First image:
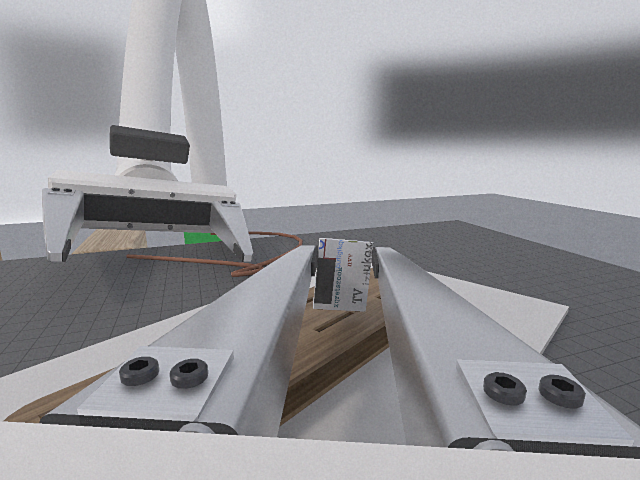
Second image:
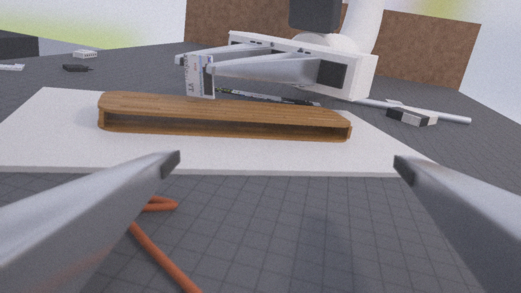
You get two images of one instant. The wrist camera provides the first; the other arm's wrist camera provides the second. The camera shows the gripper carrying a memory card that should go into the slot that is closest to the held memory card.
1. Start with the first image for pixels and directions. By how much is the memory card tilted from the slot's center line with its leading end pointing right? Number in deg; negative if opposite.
-5
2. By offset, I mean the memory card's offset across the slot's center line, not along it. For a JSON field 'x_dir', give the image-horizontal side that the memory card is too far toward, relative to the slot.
right
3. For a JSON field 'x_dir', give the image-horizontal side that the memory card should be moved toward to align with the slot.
left
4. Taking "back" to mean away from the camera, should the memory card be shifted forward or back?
forward
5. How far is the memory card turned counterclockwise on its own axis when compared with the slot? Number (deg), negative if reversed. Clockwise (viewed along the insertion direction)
-41
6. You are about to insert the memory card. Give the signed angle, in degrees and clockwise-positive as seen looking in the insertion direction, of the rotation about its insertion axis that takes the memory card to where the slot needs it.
-41°
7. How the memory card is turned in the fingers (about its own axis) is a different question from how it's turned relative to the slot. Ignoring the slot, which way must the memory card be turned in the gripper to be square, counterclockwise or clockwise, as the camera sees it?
It must be turned clockwise in the gripper.
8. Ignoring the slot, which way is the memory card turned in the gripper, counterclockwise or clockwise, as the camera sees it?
It's turned counterclockwise in the gripper.
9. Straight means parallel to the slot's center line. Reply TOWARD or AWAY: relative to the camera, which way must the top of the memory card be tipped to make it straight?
TOWARD
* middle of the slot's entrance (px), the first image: (335, 320)
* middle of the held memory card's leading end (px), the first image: (339, 309)
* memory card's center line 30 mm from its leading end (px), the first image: (346, 244)
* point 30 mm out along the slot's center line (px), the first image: (335, 256)
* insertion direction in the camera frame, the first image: [0.01, 0.97, 0.26]
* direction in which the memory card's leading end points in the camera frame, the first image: [-0.10, 0.99, 0.14]
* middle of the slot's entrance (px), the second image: (203, 102)
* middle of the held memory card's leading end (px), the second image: (200, 97)
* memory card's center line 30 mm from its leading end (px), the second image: (197, 57)
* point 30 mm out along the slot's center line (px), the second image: (207, 63)
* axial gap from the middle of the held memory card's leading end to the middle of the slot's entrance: 4.1 mm
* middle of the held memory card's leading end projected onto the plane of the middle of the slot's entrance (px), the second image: (200, 102)
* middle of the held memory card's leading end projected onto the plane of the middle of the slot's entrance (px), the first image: (339, 318)
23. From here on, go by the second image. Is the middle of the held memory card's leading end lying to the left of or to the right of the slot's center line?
left
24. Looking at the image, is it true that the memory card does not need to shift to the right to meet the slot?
No
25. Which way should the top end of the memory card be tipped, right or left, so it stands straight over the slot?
It should be tipped right.
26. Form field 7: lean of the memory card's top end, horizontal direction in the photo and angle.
Left, 9°
